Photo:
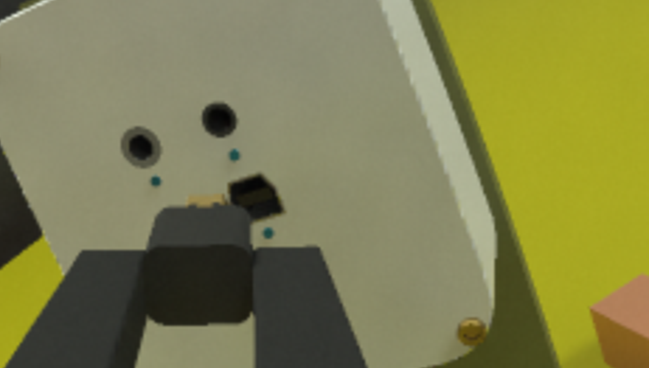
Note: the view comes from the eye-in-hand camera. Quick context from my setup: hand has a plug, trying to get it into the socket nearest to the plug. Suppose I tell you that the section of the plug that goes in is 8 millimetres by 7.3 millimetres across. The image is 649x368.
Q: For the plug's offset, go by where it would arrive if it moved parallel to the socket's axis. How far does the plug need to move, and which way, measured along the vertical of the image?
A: 2.3 mm toward the bottom
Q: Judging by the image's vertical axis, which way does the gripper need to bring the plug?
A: Down
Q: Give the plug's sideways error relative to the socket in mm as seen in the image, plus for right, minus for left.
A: -4.0 mm
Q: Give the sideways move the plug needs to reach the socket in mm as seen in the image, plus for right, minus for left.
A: +4.0 mm
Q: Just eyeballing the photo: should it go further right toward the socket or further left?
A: It should go further right.
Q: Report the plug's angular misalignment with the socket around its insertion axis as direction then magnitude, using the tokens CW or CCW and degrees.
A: CW 22
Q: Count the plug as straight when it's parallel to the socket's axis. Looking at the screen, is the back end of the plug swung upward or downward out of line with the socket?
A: upward
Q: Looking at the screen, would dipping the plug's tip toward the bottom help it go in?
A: No
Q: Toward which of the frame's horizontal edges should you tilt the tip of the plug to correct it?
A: Toward the top edge
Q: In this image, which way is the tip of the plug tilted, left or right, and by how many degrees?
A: Left, 15 degrees
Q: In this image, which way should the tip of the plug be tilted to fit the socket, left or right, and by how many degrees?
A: Right, 15 degrees
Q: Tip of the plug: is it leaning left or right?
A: Left.
